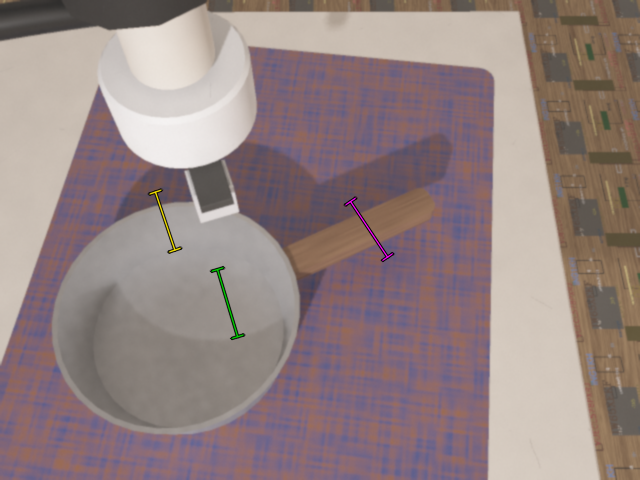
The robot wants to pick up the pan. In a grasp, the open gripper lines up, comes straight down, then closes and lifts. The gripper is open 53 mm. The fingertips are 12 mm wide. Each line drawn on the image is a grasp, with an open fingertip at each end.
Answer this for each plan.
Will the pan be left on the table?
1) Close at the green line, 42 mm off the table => Yes
